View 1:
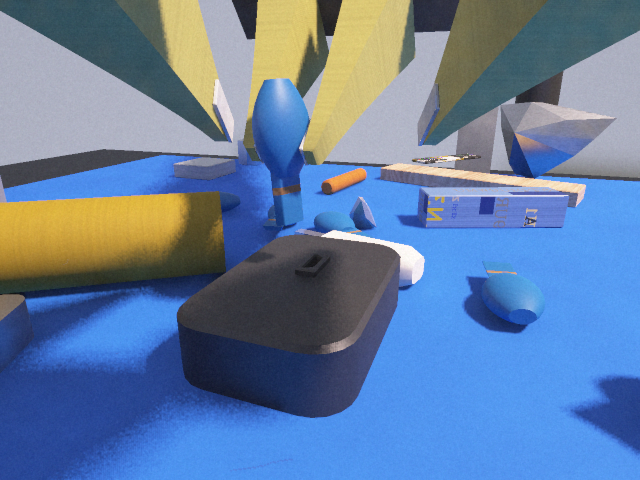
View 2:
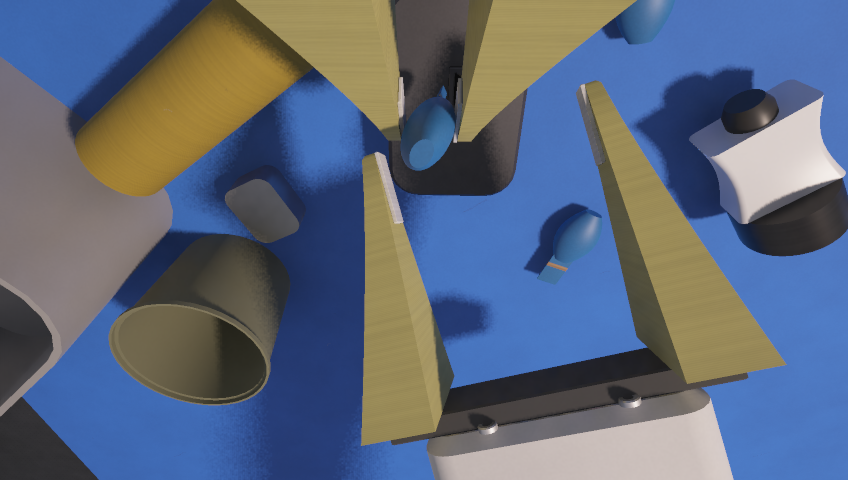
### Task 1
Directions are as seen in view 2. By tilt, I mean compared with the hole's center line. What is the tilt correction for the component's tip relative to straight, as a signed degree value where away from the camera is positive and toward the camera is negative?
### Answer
-2°
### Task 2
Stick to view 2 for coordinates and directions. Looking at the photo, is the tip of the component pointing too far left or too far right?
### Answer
It's pointing too far right.
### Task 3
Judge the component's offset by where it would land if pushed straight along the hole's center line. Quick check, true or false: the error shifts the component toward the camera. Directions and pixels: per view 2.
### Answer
True
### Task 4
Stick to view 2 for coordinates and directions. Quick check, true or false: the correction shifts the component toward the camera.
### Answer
False
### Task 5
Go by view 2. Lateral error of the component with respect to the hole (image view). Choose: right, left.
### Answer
Left
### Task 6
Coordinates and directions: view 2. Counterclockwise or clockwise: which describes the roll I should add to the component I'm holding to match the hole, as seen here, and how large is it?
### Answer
Counterclockwise, 27°.
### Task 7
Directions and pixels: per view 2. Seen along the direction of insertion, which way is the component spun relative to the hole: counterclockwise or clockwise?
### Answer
It's spun clockwise.
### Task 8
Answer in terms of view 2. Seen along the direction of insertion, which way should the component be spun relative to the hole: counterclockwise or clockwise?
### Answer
It should be spun counterclockwise.
